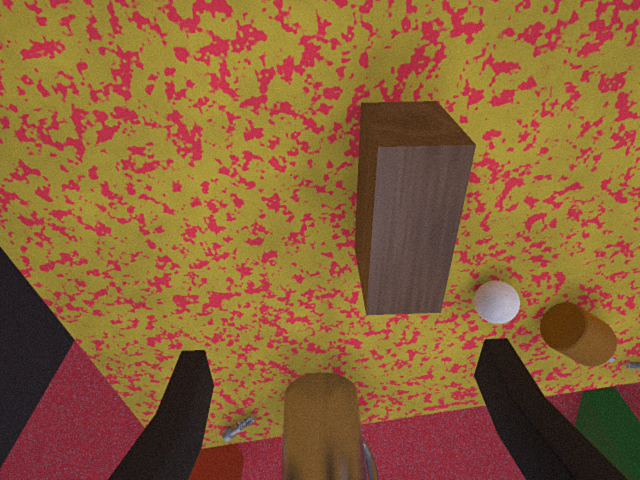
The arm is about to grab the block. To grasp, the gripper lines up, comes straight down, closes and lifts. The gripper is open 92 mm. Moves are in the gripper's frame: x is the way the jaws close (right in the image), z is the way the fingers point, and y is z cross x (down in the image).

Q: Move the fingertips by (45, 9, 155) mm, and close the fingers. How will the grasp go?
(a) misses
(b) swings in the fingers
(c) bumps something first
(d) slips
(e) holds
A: e

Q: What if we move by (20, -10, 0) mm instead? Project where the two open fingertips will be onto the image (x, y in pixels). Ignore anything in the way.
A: (265, 347) and (543, 336)

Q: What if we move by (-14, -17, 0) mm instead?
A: (155, 336) and (444, 325)

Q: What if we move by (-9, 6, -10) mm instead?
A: (179, 406) and (459, 394)

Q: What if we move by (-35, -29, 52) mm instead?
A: (134, 218) and (363, 210)

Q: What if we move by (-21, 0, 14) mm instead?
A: (159, 340) and (409, 330)

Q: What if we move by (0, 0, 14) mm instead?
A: (216, 336) and (465, 327)

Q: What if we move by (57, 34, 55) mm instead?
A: (357, 319) and (540, 312)

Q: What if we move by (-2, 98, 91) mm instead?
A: (256, 352) and (398, 347)
